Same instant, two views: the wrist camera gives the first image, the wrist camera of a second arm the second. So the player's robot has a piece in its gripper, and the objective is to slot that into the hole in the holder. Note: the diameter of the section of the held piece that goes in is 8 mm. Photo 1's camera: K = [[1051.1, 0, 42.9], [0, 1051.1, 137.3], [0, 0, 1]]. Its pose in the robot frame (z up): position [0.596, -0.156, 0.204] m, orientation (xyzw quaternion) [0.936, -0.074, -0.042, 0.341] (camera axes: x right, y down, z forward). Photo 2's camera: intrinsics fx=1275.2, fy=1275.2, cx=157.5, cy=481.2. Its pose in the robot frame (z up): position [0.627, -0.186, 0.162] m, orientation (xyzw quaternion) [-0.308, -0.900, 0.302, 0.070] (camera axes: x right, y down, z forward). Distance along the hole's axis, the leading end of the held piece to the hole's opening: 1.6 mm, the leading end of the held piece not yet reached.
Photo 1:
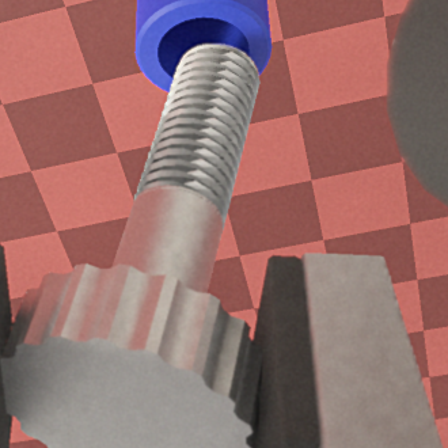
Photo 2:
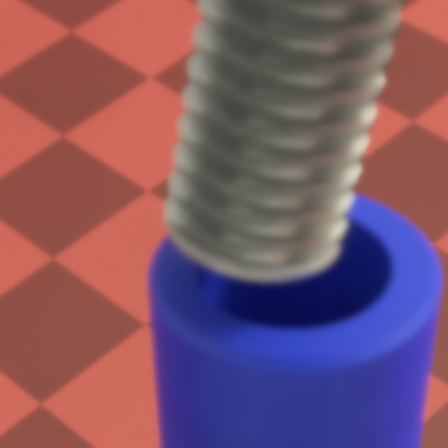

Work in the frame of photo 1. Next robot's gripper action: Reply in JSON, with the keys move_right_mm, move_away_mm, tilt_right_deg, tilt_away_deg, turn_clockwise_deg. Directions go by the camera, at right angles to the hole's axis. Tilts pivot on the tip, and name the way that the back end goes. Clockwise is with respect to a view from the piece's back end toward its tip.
{"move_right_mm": -1.4, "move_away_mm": -1.3, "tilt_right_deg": 12, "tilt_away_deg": 2, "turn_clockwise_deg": 0}
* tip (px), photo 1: (219, 73)
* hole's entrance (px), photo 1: (203, 52)
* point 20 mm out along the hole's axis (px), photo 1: (208, 212)
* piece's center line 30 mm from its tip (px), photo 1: (145, 326)
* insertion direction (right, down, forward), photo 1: [0.08, -0.72, 0.69]
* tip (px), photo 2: (250, 234)
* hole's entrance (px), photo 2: (293, 265)
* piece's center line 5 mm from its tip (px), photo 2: (273, 128)
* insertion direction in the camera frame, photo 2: [0.05, 0.68, 0.74]
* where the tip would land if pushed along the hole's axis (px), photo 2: (250, 264)
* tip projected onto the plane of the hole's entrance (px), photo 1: (218, 61)
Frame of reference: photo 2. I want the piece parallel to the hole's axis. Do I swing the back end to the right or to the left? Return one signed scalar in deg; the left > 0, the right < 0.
10.7
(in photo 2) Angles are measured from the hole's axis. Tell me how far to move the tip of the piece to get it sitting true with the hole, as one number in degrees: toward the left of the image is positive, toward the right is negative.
-10.7°
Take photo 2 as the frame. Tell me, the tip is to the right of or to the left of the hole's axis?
left
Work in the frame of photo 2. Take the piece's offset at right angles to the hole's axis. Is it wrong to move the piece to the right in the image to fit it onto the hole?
No
